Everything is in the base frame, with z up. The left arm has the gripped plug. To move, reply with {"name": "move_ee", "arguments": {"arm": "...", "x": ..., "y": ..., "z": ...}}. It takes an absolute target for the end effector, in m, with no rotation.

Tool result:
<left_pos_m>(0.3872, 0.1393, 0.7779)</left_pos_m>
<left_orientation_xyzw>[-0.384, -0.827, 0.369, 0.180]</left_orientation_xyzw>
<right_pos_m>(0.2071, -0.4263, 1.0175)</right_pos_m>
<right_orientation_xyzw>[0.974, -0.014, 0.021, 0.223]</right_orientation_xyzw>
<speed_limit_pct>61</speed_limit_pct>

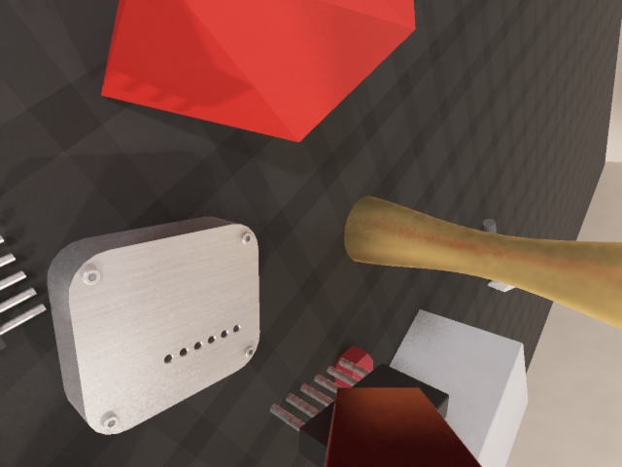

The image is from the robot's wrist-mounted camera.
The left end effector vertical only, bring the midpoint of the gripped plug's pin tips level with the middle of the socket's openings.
{"name": "move_ee", "arguments": {"arm": "left", "x": 0.3872, "y": 0.1393, "z": 0.7344}}
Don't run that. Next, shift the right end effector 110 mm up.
{"name": "move_ee", "arguments": {"arm": "right", "x": 0.2071, "y": -0.4263, "z": 1.1275}}
